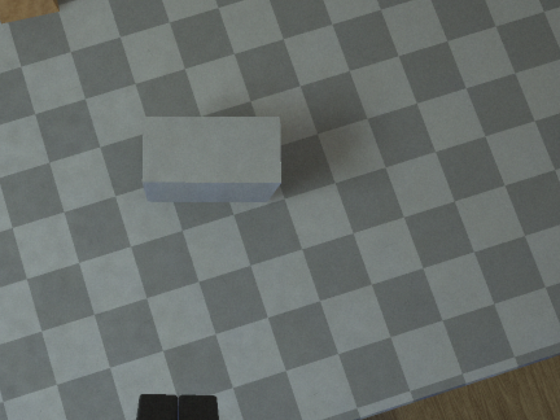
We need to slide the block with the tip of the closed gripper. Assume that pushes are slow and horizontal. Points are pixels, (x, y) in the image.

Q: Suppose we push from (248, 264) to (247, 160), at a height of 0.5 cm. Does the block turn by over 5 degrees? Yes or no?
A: Yes
